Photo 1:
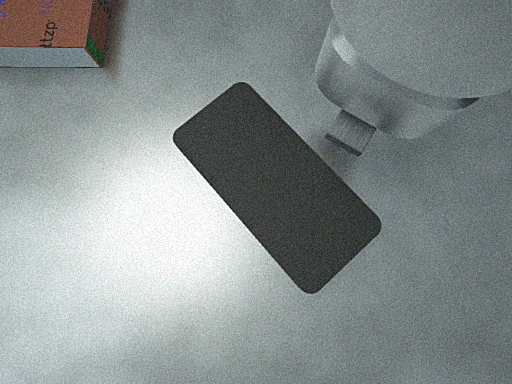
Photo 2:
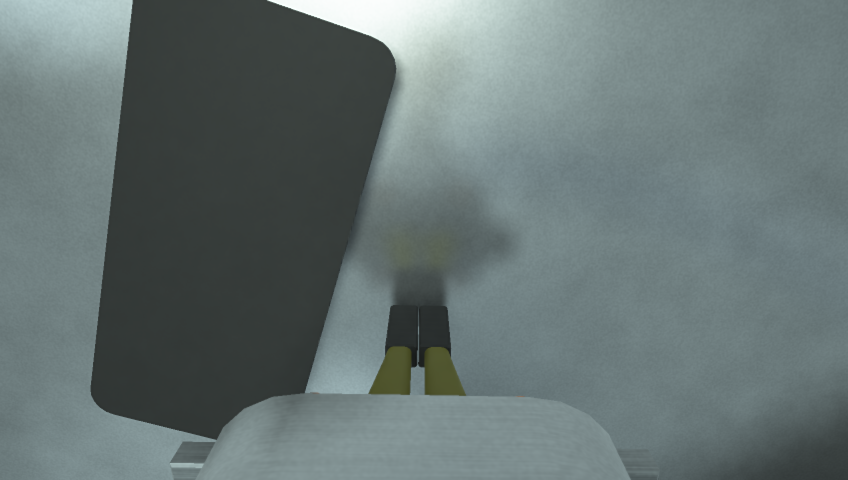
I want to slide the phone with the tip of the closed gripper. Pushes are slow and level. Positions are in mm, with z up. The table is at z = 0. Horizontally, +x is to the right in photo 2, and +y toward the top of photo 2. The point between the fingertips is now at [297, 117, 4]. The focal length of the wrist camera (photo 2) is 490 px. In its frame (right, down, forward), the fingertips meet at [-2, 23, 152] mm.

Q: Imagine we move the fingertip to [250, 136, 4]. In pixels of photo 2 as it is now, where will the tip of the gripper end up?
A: [262, 256]

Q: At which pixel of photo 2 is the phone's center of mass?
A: [230, 246]

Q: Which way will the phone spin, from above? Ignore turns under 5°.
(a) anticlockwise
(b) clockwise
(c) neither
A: c

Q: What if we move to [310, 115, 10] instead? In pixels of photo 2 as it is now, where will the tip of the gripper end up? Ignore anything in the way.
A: [464, 328]

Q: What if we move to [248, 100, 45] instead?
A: [215, 460]

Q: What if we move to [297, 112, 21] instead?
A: [418, 359]

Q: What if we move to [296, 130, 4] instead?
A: [418, 274]
